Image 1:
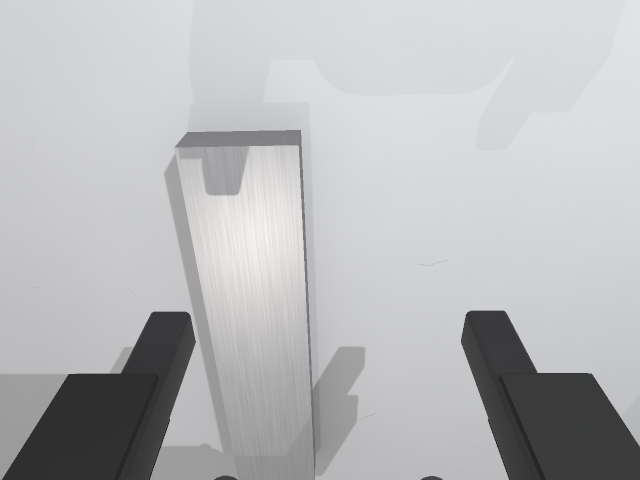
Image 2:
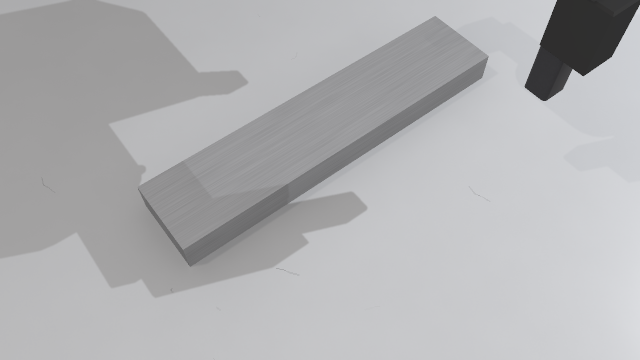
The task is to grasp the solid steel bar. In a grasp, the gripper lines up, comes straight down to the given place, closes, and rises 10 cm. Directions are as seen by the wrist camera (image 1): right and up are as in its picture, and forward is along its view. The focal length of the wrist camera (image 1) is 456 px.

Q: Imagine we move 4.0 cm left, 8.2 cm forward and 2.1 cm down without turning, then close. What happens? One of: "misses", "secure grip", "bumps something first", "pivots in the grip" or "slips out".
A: secure grip

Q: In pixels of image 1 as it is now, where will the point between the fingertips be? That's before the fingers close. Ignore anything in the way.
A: [242, 339]

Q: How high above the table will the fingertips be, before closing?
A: 0.8 cm

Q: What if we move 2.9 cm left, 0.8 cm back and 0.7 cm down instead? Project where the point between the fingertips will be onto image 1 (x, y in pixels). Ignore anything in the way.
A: [228, 358]

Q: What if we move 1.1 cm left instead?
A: [290, 328]

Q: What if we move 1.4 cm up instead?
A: [327, 281]

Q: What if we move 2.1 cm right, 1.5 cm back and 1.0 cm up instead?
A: [407, 301]

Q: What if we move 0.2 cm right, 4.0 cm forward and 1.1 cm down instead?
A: [332, 336]

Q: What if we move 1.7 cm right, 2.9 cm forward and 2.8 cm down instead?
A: [371, 387]
